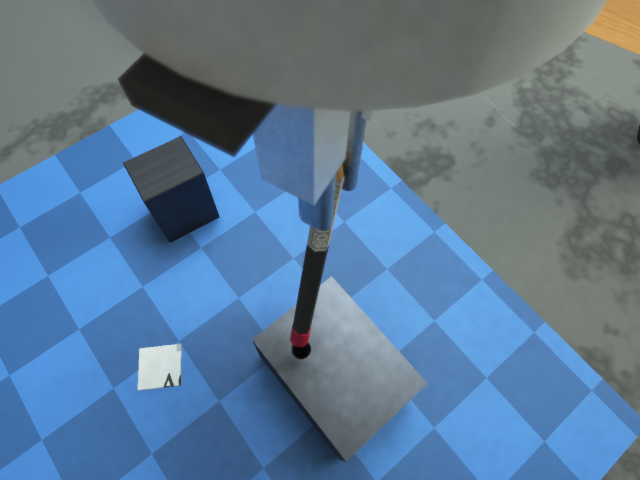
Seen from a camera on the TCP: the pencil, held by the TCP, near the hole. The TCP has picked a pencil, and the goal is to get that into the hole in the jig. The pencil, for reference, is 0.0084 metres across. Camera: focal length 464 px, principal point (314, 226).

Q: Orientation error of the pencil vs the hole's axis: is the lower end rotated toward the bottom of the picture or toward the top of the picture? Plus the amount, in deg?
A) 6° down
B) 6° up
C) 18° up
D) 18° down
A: D
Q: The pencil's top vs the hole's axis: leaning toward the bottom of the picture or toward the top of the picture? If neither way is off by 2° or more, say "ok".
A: up
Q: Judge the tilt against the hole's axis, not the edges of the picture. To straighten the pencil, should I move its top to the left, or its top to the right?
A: Top to the left
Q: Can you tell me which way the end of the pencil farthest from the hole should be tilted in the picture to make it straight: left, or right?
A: Left
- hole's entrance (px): (301, 349)
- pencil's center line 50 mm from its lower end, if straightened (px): (297, 310)
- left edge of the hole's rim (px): (292, 349)
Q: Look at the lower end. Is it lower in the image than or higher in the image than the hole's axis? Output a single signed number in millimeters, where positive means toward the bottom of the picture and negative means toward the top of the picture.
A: -1
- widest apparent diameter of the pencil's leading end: 14 px
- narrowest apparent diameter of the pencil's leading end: 12 px
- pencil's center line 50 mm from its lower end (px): (312, 272)
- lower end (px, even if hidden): (299, 339)
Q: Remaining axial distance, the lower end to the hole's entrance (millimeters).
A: Hard to tell when looking along the axis: probably 6 to 31 mm. A look from the side would settle it.
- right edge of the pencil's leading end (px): (306, 340)
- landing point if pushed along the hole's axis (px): (299, 347)
